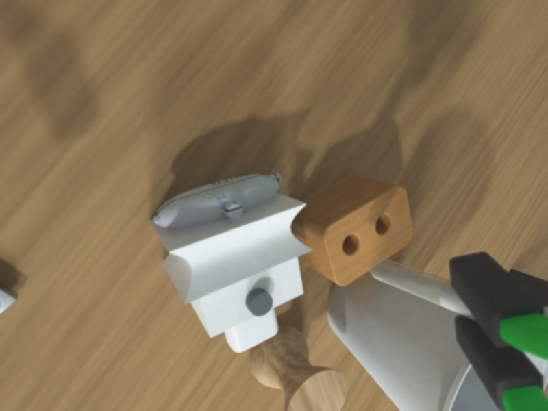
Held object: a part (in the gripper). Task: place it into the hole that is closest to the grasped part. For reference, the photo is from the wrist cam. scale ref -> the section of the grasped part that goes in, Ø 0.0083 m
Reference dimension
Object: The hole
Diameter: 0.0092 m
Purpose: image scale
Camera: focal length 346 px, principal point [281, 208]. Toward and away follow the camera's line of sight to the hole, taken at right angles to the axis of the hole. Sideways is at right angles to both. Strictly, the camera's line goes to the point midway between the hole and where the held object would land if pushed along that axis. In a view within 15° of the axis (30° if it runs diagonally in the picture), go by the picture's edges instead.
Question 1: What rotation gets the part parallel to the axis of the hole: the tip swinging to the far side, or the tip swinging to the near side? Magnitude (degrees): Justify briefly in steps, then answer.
If it were straight, the part would be seen about 50° from end-on
It's seen about 43° from end-on
Its tail end leans 50 - 43 = 7° to the near side, so its tip points to the far side
So: 7° to the near side

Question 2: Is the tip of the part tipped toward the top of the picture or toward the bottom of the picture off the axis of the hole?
down
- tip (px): [377, 267]
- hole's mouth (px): [351, 244]
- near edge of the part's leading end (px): [371, 264]
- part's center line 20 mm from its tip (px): [417, 282]
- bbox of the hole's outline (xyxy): [343, 234, 360, 254]
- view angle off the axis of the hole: 45°
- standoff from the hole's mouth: 16.7 mm
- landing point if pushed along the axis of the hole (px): [349, 253]
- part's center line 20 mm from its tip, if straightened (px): [420, 289]
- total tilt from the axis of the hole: 9°
